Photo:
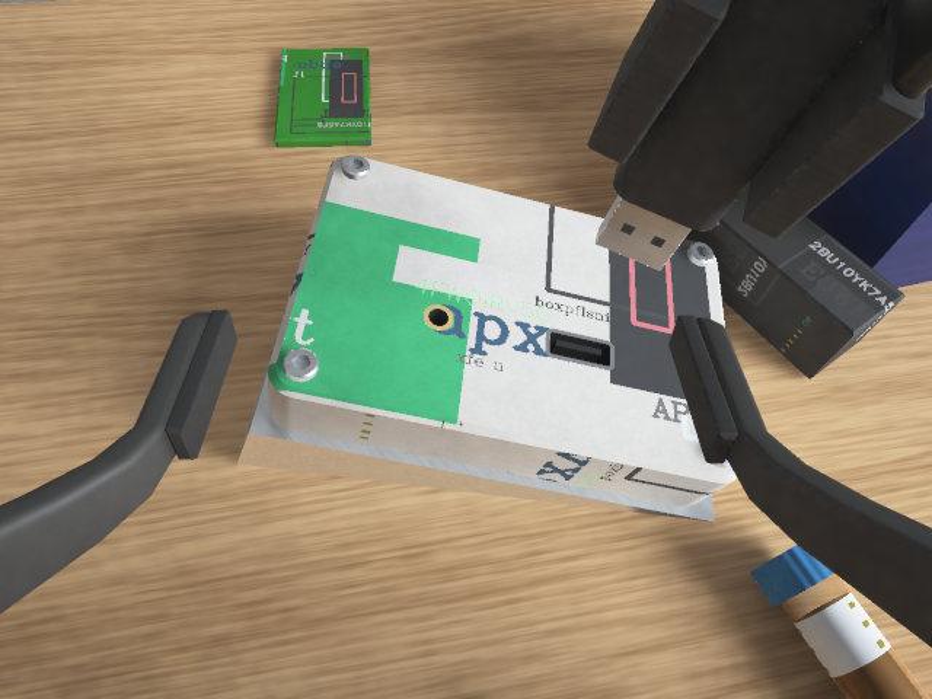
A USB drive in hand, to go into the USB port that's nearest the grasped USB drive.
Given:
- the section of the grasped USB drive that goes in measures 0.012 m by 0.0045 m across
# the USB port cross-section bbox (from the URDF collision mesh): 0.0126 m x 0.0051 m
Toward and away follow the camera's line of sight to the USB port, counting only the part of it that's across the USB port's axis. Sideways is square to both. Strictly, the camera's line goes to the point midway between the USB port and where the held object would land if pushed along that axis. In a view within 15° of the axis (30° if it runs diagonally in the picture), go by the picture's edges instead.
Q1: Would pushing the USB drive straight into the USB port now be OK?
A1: Not yet. Swing the USB drive's back end 3.2 degrees towards the camera, pivoting on its tip. Roll it 11.8 degrees counterclockwise, as seen from its back end. Shift the USB drive 3.3 mm right and 3.3 mm towards the camera. Then slide it straight in.
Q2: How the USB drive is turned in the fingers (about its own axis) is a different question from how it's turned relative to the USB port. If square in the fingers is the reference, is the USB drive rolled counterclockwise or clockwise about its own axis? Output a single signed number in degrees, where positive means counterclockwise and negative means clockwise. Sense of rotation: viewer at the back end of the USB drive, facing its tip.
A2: +2.0
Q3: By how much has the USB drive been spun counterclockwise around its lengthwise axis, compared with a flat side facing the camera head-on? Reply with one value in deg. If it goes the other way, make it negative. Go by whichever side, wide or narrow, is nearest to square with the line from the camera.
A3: +14.5
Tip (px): (628, 249)
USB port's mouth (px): (580, 349)
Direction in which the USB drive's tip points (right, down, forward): [-0.25, 0.54, 0.80]
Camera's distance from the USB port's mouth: 13.5 cm
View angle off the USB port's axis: 38.4 degrees
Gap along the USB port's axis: 25.5 mm
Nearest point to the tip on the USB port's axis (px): (637, 272)
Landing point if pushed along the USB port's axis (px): (574, 328)
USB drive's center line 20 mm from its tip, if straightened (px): (688, 163)
